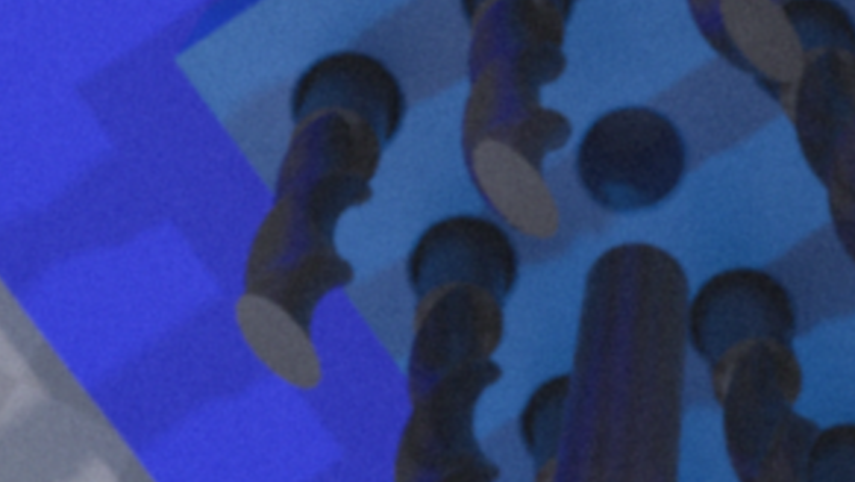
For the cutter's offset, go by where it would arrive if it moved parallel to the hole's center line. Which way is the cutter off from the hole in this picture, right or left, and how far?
Left, 2 mm
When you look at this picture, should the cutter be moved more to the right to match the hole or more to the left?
right
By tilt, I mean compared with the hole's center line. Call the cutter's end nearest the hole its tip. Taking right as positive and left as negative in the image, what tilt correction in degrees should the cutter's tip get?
-7°
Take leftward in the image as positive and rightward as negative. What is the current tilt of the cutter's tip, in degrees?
-7°
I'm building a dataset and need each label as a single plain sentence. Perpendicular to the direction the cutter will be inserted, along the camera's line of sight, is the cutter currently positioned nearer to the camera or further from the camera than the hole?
It is positioned nearer to the camera.
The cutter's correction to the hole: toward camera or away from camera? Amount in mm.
Away from camera, 2 mm.
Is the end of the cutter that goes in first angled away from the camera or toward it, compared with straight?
toward
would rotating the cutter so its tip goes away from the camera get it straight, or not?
yes
